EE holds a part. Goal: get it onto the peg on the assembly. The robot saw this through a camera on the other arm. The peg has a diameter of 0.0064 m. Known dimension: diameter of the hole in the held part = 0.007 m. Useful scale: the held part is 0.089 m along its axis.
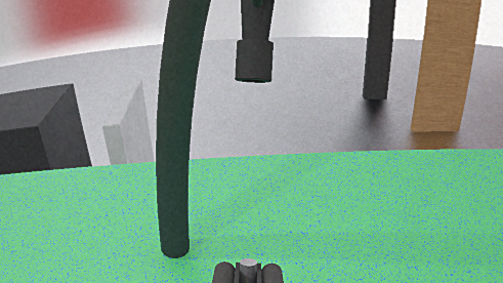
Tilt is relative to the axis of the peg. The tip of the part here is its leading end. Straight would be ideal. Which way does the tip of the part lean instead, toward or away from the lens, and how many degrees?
Toward the lens, 9°
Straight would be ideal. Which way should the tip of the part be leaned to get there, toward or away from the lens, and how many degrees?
Away from the lens, 9°
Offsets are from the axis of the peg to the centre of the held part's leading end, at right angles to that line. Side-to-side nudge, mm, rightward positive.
0.6 mm
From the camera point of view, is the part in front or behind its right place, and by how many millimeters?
In front, 1.6 mm
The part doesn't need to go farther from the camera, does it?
Yes, it does.
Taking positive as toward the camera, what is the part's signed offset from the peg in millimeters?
+1.6 mm
